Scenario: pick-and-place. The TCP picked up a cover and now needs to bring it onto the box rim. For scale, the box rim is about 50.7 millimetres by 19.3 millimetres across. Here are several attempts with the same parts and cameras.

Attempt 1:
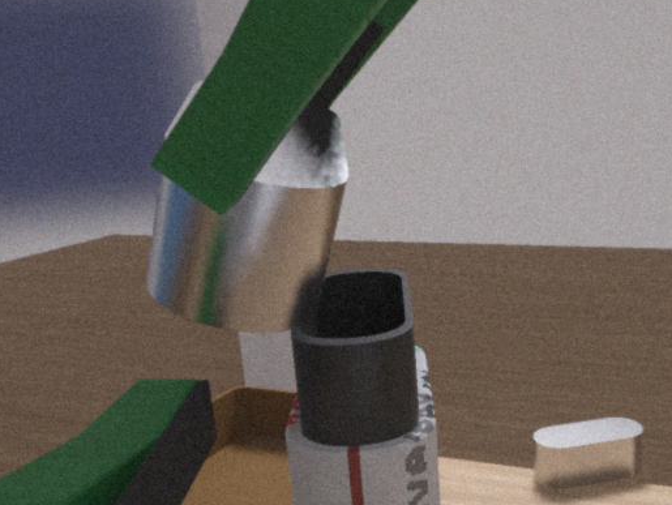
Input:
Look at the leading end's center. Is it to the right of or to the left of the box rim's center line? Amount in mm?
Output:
Left, 19 mm
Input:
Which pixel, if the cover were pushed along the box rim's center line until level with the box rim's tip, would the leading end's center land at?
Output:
x=249, y=307

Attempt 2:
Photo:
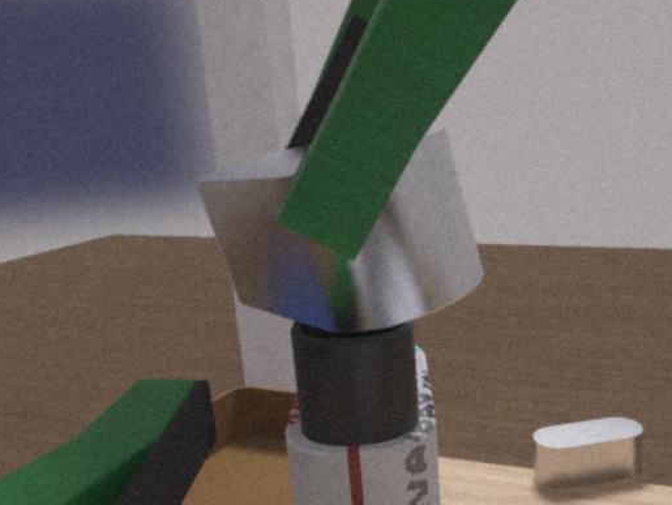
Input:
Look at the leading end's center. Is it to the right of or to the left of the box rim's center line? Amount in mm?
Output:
Left, 1 mm
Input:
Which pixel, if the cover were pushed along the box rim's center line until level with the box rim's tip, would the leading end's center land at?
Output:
x=352, y=313

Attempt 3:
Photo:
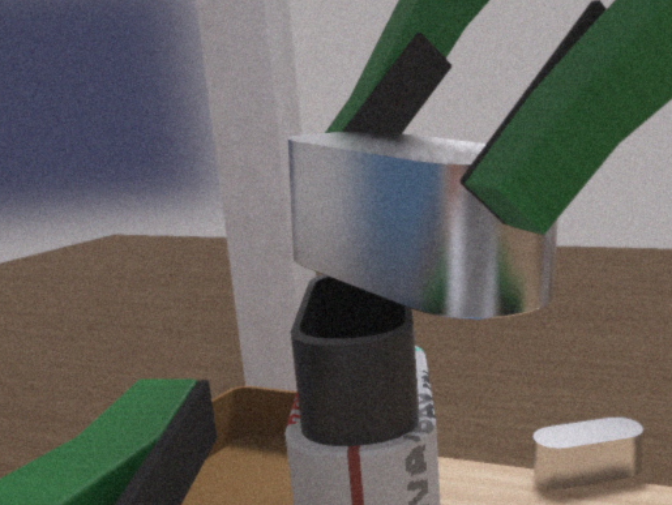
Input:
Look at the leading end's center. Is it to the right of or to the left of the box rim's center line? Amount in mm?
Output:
Right, 10 mm
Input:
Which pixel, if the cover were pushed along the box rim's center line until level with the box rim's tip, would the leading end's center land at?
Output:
x=414, y=296

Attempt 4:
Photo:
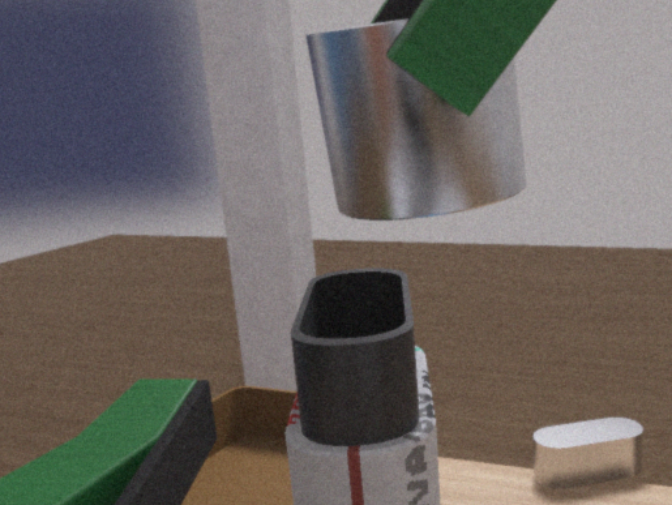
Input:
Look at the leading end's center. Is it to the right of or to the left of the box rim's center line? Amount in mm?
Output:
Right, 14 mm
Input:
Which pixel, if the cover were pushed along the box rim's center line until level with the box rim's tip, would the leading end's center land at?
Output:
x=436, y=315

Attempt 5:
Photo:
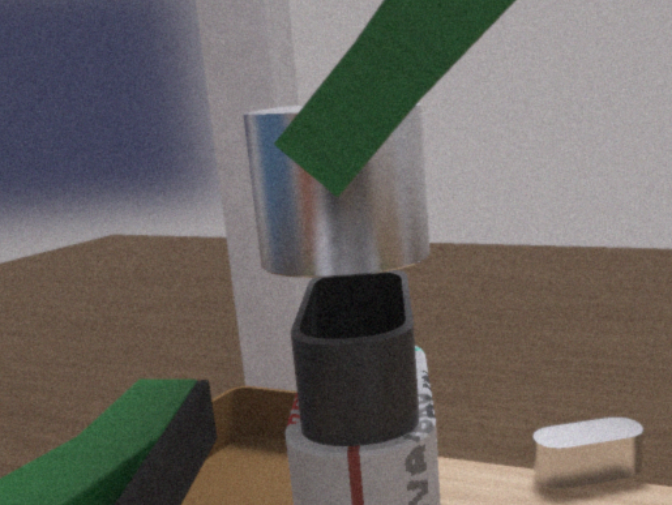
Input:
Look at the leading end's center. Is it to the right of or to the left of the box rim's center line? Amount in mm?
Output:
0 mm
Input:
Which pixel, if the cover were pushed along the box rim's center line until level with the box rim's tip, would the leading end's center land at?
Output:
x=355, y=300

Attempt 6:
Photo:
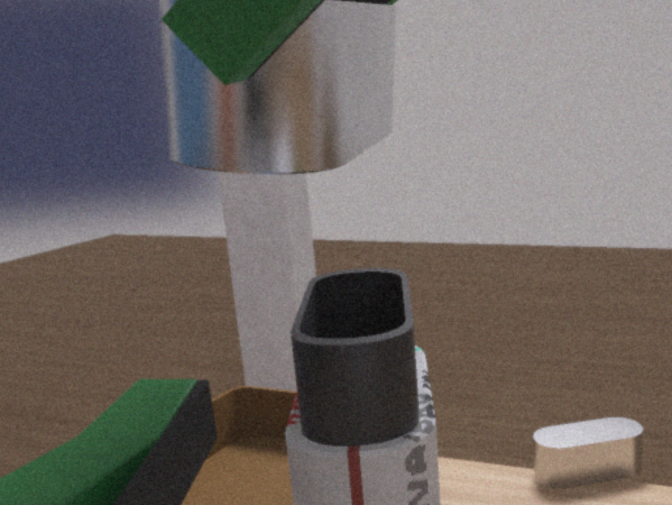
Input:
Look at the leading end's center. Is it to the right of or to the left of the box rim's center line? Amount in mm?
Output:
Left, 8 mm
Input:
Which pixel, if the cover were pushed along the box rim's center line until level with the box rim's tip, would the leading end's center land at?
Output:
x=311, y=302

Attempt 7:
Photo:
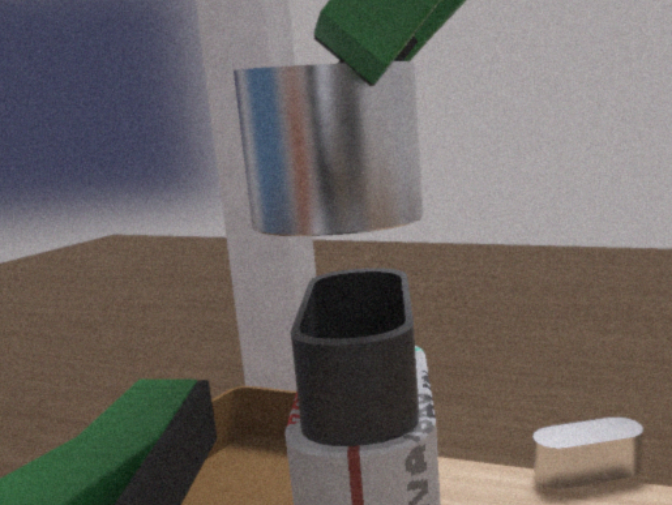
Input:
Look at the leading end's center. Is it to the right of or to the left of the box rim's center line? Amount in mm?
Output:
Left, 1 mm
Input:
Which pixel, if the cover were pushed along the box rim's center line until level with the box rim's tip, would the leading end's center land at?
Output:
x=352, y=300

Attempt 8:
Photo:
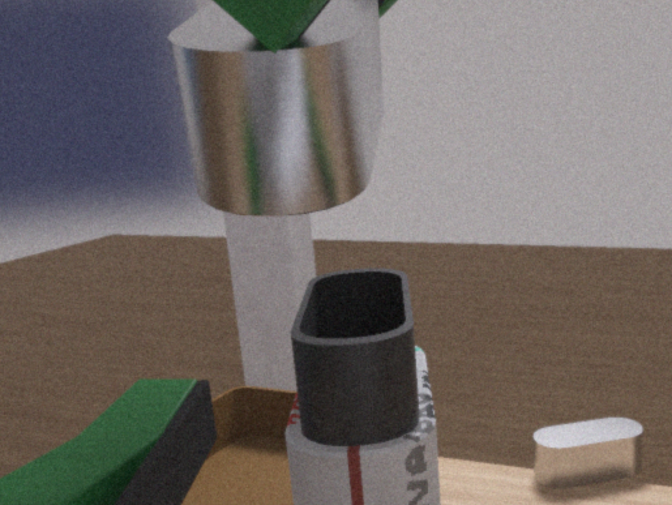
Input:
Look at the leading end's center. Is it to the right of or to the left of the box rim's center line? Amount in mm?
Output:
Left, 7 mm
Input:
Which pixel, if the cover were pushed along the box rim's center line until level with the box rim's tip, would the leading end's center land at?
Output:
x=317, y=300
